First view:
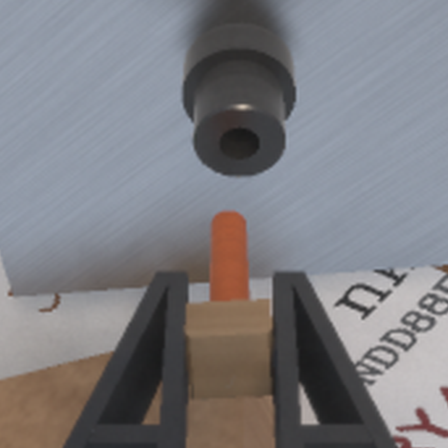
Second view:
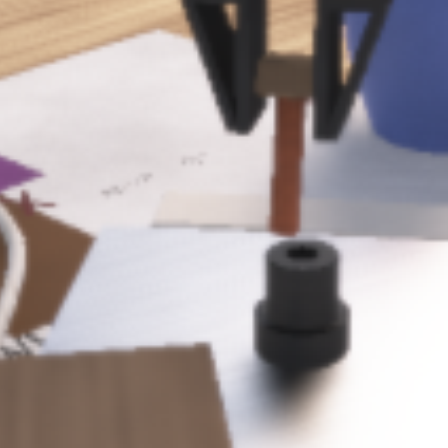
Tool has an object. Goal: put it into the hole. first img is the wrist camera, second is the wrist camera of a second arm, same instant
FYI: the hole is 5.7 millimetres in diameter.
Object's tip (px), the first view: (228, 225)
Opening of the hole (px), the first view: (239, 143)
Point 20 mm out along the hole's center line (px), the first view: (240, 245)
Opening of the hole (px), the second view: (302, 253)
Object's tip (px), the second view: (283, 232)
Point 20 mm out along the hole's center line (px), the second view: (303, 144)
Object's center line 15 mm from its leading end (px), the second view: (288, 142)
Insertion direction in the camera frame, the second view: [-0.01, 0.87, 0.49]
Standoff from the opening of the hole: 7.6 mm
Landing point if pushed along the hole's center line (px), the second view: (283, 274)
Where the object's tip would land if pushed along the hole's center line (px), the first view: (228, 188)
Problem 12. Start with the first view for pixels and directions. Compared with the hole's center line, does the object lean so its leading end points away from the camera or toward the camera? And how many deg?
11 degrees away
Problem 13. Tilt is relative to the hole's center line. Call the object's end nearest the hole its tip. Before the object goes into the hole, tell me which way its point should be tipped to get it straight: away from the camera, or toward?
Toward
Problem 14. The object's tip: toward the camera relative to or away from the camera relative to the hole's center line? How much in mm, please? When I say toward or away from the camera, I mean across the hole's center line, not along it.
8.4 mm away
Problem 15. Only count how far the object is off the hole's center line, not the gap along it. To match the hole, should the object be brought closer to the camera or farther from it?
Closer
